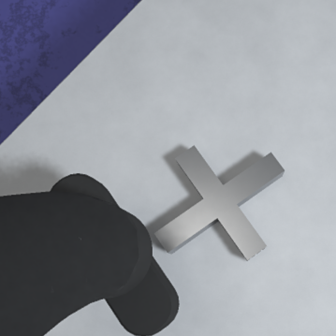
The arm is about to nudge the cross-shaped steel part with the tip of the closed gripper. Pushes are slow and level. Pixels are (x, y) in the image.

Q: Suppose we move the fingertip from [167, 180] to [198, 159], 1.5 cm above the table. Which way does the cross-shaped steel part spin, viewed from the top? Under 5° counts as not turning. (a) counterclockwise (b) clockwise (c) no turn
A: b
